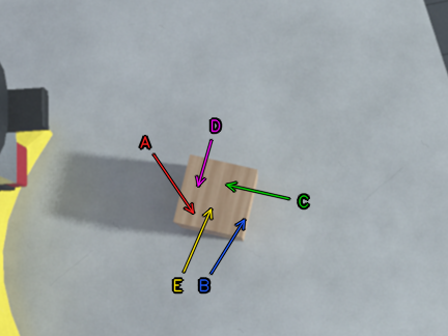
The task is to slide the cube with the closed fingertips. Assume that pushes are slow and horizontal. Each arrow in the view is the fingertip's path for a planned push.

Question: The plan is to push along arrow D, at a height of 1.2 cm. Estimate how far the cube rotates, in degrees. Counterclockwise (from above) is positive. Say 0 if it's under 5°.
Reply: 33
